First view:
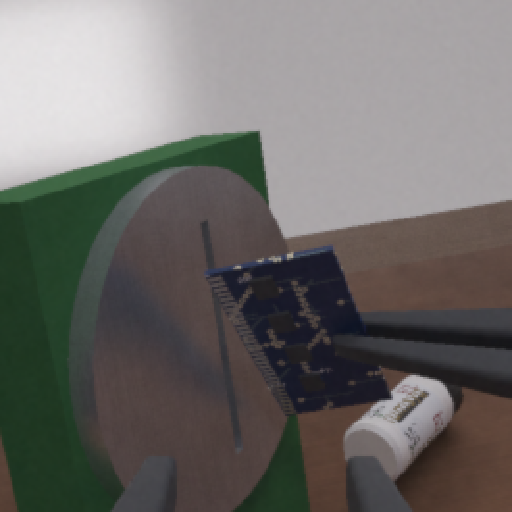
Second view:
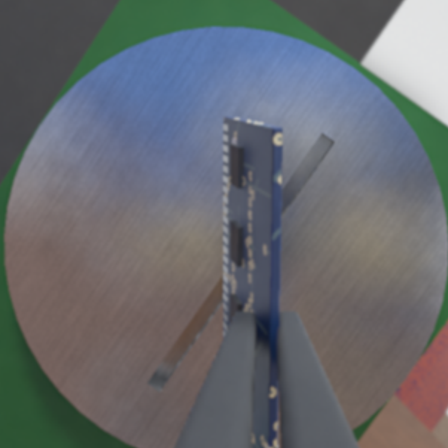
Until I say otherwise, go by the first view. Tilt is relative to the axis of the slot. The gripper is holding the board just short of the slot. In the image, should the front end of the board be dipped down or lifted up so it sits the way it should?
up
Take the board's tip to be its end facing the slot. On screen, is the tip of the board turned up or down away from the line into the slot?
down
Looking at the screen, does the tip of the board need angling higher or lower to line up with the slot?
Higher
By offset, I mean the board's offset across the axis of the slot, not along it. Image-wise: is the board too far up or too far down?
Too far down
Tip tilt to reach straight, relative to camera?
14.2° away from the camera.
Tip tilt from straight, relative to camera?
14.2° toward the camera.
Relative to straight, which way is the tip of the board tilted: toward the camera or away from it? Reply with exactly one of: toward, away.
toward
